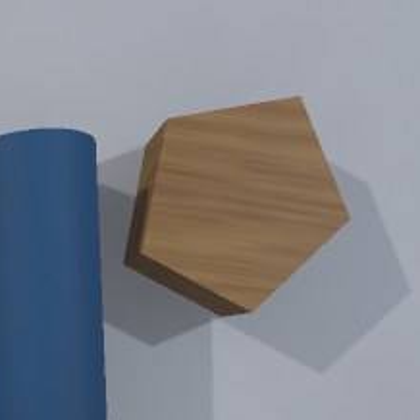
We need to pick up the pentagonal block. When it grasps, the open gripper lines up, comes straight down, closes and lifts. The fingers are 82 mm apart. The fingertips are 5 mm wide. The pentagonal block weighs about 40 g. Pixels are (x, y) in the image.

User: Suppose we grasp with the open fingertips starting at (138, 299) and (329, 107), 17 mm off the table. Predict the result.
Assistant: It's held firmly, and lifts cleanly.
